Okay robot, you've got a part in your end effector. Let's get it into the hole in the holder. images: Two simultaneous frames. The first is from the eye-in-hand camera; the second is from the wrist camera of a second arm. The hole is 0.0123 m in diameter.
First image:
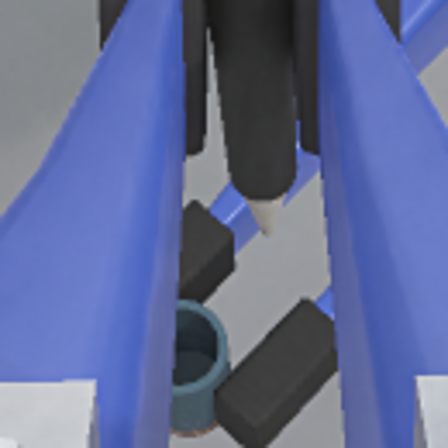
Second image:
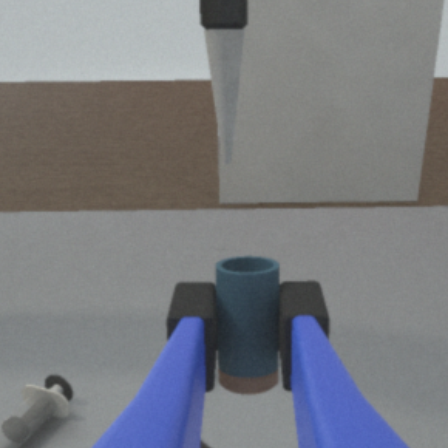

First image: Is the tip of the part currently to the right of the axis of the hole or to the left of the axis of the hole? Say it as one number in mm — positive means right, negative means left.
15.0
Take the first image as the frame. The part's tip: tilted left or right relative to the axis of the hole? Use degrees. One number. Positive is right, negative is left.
1.0
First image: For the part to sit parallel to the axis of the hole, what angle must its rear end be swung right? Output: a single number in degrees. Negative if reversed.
1.0
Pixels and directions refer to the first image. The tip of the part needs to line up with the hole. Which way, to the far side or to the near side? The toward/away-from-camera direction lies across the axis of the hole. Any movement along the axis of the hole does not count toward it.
Near side
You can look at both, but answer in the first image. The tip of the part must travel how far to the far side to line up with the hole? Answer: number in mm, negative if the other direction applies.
-7.8
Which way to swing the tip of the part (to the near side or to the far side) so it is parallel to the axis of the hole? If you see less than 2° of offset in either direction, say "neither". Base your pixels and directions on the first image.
neither
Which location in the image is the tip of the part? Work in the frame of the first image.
[267, 231]
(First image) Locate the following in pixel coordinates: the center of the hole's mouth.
[180, 346]
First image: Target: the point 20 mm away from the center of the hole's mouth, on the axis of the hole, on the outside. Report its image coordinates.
[172, 308]
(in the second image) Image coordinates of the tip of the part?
[227, 163]
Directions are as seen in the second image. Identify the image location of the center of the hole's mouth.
[247, 264]
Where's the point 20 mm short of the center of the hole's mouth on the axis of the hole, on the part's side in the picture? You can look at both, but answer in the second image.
[246, 177]
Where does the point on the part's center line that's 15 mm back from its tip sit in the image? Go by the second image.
[225, 83]
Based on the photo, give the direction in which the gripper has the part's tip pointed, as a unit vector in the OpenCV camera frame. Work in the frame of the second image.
[0.02, 0.93, 0.36]
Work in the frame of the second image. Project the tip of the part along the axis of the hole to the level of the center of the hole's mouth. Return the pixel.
[229, 287]
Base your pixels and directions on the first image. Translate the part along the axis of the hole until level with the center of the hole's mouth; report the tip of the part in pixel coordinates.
[269, 286]
